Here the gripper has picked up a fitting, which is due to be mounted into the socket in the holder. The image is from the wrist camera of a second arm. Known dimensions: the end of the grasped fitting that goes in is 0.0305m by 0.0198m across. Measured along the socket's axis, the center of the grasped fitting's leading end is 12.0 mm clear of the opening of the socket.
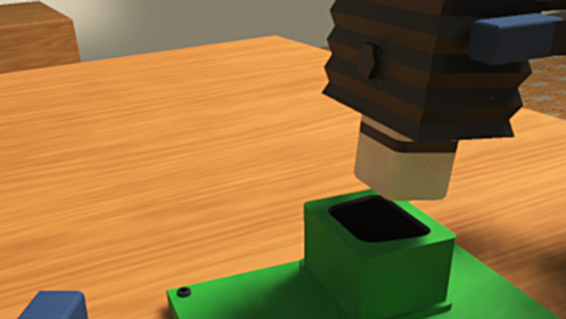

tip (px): (395, 185)
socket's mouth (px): (375, 218)
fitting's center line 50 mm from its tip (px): (425, 16)
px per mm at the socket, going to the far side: 1.3
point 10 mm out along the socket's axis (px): (376, 190)
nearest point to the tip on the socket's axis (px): (377, 185)
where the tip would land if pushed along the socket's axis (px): (392, 219)

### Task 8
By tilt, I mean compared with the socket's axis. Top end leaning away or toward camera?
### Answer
away

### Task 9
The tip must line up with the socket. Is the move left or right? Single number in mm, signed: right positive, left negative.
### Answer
-5.8

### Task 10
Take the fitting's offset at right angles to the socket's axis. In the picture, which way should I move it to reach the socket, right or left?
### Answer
left
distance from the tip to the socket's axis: 5.8 mm
